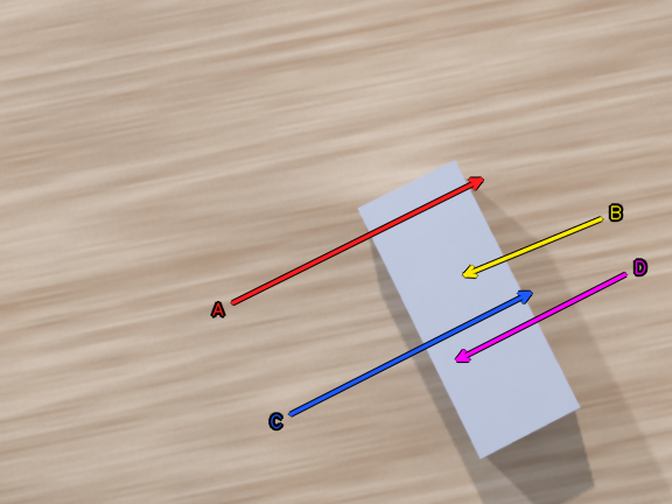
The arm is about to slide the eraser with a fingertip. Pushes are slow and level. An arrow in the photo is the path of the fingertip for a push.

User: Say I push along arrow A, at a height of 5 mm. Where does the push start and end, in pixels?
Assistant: From (233, 302) to (480, 179)

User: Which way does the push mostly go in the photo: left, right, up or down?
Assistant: right

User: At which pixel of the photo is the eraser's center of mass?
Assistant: (467, 306)

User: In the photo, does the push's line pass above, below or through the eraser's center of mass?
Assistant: Above it

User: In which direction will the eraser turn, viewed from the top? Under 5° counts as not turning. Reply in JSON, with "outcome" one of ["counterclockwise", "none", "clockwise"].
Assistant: {"outcome": "clockwise"}
